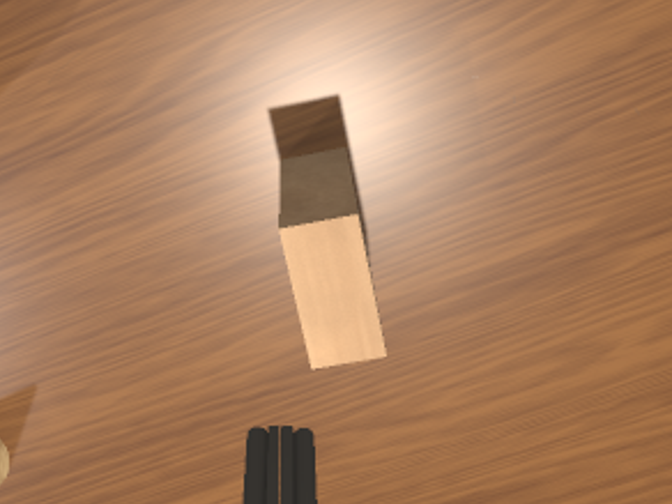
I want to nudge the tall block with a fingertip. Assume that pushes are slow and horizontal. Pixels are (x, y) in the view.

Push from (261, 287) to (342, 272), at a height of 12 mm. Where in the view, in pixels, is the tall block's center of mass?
(329, 251)

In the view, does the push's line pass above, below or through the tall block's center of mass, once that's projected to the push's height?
Below it

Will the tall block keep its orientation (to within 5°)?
No.
